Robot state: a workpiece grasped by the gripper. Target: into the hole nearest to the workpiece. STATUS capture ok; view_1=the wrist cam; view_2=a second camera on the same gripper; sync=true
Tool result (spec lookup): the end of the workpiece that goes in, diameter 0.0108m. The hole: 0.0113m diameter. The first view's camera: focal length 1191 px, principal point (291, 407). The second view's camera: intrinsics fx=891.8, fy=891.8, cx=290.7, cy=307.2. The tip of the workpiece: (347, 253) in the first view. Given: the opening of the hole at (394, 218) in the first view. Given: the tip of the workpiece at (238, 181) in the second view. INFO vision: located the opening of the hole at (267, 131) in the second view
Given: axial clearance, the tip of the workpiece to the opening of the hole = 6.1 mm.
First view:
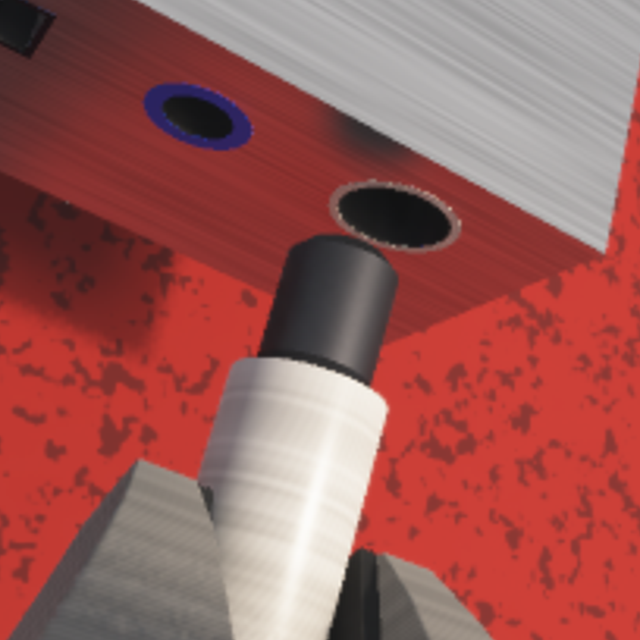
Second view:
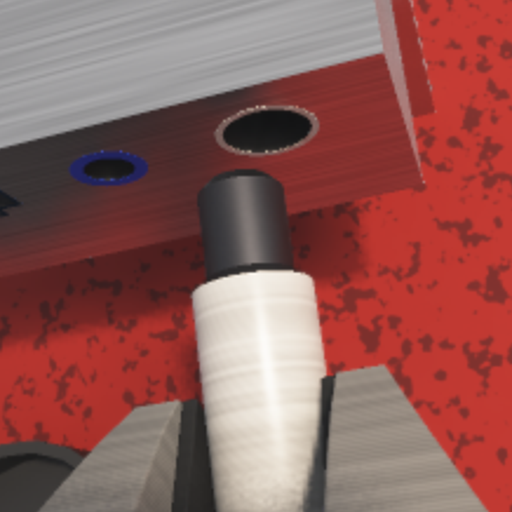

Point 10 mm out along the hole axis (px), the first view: (371, 309)

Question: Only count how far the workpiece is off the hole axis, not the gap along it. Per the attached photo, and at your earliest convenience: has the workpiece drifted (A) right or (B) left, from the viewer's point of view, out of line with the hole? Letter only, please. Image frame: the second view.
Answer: B

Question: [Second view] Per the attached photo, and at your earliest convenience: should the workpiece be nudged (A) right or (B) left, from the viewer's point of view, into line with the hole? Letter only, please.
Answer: A
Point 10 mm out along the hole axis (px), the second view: (276, 205)
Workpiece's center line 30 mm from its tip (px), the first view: (260, 560)
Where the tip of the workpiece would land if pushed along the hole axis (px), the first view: (362, 197)
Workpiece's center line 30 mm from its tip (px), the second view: (269, 422)
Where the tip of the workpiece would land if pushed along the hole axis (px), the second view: (233, 136)

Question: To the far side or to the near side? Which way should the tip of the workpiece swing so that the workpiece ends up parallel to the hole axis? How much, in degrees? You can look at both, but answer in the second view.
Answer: Far side, 2.3 degrees

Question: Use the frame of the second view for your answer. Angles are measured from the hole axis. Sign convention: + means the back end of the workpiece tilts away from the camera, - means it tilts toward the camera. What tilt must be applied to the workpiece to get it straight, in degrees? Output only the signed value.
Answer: -2.3

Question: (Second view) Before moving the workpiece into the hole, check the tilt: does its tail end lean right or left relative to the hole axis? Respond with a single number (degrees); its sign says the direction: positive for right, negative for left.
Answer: 0.5
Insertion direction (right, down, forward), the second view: [-0.12, -0.95, 0.28]

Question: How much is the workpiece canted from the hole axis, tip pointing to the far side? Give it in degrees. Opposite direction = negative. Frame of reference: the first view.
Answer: -2.1

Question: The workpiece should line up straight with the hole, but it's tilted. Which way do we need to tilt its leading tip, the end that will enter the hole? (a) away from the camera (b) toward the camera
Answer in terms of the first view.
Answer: a
